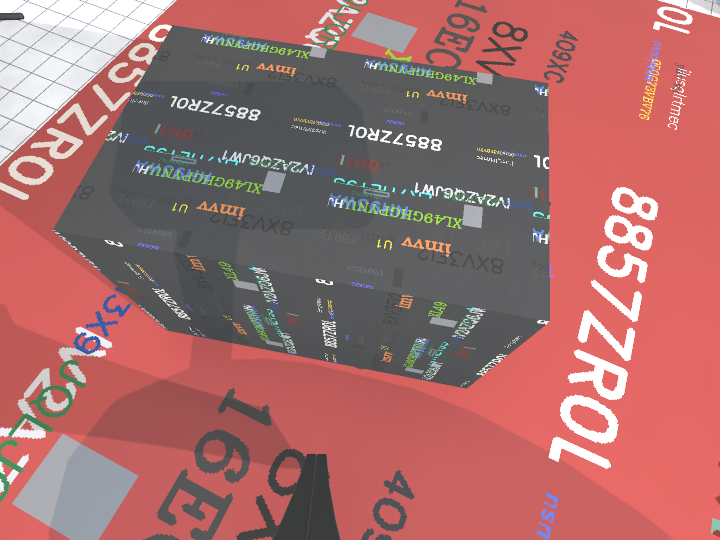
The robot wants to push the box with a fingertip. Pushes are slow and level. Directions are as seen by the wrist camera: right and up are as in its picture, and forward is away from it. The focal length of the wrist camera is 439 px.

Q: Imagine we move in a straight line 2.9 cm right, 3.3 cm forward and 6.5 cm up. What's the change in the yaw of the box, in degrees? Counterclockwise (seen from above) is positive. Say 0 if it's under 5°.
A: 25

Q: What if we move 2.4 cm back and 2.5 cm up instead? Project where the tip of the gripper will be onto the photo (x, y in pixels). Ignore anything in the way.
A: [309, 421]

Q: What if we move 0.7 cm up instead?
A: [316, 448]

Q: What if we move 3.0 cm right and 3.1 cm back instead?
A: [412, 518]

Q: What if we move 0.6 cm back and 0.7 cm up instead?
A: [315, 455]
